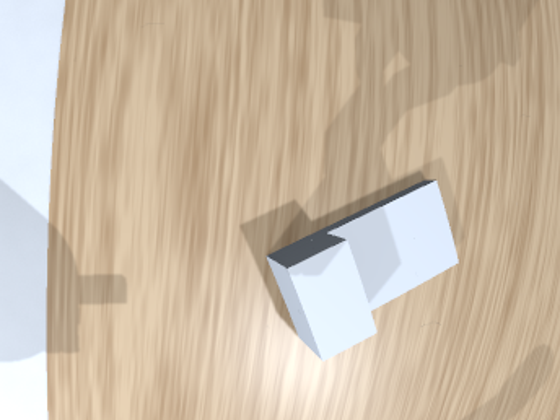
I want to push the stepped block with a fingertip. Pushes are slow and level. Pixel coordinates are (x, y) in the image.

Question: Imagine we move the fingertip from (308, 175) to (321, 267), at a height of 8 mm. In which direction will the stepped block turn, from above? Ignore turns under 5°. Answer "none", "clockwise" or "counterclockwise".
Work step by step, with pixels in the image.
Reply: In the image, it goes mostly down.
The center of mass is at (354, 272).
The push's line passes left of the center of mass.
Pushing down, left of the center of mass, turns it counterclockwise.
Answer: counterclockwise
